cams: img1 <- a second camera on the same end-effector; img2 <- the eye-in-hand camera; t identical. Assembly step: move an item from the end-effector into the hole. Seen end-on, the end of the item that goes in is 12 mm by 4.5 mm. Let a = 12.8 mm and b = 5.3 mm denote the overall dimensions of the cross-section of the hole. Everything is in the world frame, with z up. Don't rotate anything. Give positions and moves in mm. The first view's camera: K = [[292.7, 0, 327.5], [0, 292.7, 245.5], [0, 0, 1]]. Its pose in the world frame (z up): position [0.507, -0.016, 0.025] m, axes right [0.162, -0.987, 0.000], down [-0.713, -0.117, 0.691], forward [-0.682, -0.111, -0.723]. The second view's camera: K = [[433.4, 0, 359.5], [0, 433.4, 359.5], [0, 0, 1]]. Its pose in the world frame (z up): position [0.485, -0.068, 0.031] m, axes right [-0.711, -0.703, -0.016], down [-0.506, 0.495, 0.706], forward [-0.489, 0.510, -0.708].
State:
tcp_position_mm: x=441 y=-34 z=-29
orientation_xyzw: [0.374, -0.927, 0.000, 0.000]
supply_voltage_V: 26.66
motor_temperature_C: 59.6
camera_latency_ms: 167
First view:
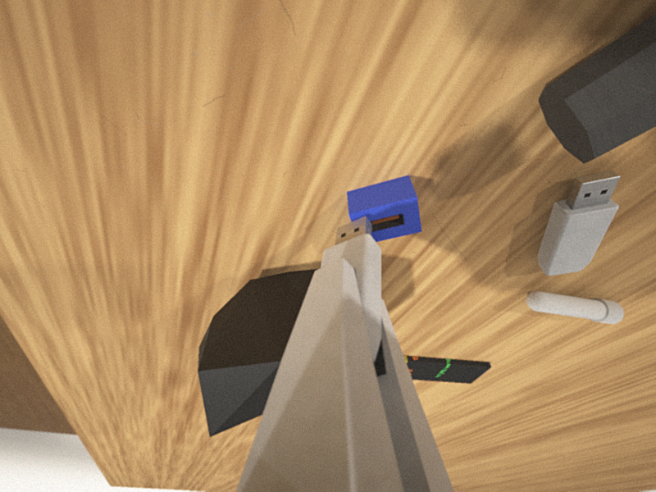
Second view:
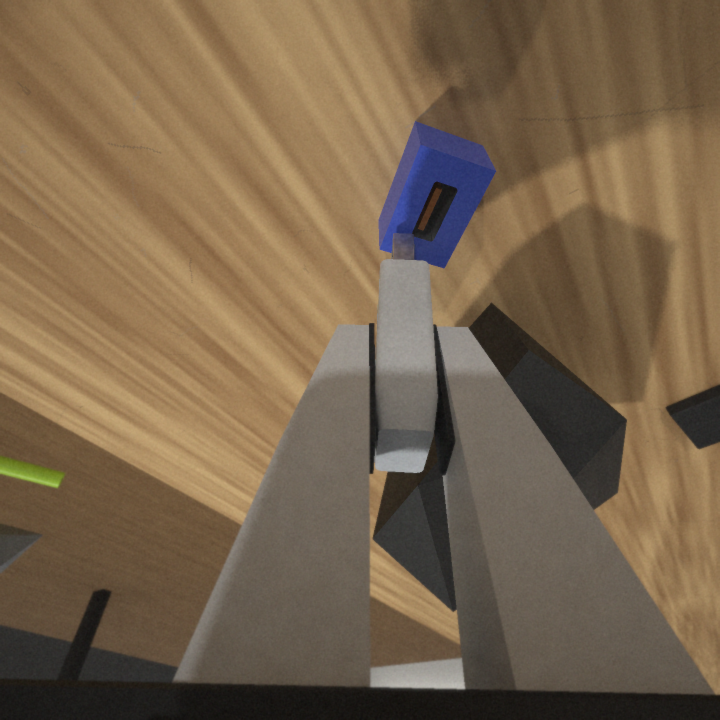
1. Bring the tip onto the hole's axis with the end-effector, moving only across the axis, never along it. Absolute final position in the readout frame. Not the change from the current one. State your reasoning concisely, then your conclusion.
Now at x=441 y=-34 z=-29
Move by x=2 y=-11 z=0
x: 441 + 2 = 443
y: -34 - 11 = -45
z: -29 + 0 = -29
Answer: x=443 y=-45 z=-29
